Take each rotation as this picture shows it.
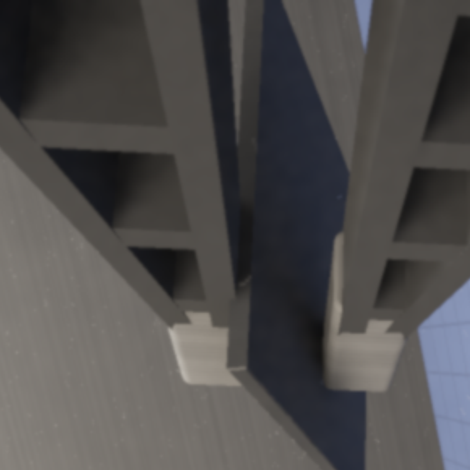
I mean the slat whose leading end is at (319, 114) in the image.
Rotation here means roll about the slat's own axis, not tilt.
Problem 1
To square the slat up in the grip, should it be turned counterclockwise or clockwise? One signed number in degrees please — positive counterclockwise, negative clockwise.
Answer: -18
